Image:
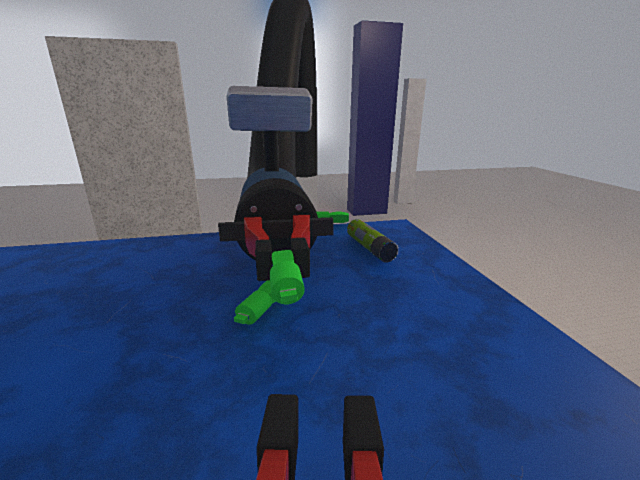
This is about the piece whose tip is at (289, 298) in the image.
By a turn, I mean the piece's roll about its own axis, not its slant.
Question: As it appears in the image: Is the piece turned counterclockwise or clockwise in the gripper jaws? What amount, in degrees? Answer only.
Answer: 5 degrees counterclockwise
